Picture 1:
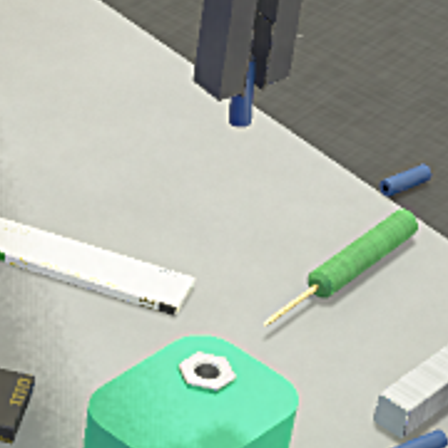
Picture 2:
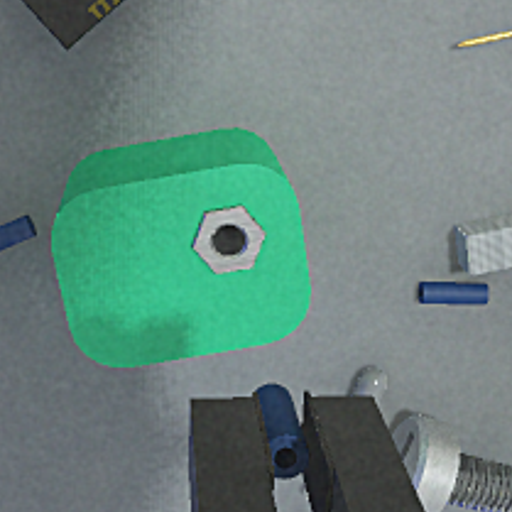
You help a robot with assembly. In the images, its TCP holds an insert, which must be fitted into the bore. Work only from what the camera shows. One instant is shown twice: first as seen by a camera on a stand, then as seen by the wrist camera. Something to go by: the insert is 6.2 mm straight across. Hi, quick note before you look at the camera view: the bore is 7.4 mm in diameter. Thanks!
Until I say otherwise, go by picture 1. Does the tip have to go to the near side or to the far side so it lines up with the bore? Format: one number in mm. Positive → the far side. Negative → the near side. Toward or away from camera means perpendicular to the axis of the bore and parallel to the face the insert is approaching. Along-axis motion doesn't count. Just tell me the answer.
-2.1

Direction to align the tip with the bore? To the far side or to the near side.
near side

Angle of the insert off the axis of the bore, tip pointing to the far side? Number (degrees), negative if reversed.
-4
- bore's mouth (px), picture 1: [207, 369]
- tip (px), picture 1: [240, 121]
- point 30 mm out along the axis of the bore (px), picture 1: [220, 289]
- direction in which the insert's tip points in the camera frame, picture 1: [0.01, 0.80, 0.60]
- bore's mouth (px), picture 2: [229, 241]
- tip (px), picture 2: [271, 403]
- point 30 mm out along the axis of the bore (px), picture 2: [240, 288]
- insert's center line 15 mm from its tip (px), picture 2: [281, 444]
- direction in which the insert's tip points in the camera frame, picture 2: [0.02, -0.19, 0.98]
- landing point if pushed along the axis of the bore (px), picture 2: [228, 228]
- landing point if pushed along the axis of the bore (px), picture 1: [200, 364]
